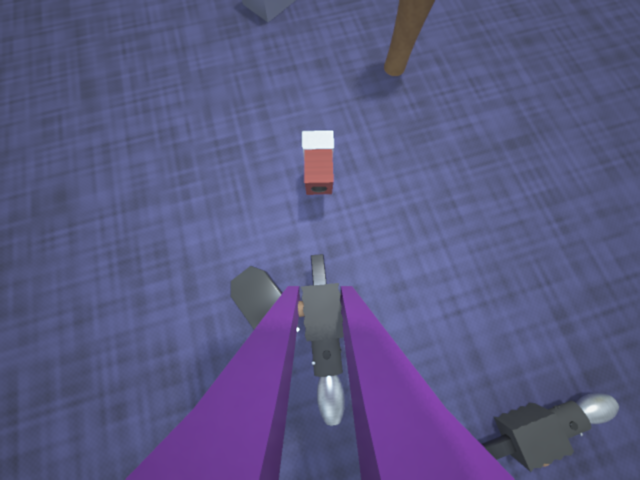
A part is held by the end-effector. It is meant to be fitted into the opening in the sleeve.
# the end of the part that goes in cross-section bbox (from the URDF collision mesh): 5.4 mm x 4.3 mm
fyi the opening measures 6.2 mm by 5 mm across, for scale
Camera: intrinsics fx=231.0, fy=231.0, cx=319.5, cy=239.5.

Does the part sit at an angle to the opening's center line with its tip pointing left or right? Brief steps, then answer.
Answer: Tip at [317, 255]
50 mm back along its center line: [330, 395]
If it were straight, that would be at [320, 395]
The difference has a component of 10.1 px right
At about 2.85 px/mm, that's 10.1 / 2.85 = 3.5 mm
Its rear end leans asin(3.5 / 50) = 4° that way, so its tip points left
Answer: left
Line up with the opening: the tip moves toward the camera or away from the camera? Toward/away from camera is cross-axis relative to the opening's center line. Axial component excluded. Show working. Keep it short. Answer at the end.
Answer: Tip at [317, 255], opening at [319, 188]
Gap along the axis ≈ 27.0 mm
Pushed straight in, it lands at [315, 192]
Its miss has a component of 3.6 px away from the camera
Scale that way ≈ 1.04 px/mm
Offset = 3.6 / 1.04 = 3.5 mm
Answer: toward
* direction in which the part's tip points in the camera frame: [-0.10, -0.97, 0.23]
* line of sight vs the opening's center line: 64 degrees
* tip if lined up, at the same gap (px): [320, 253]
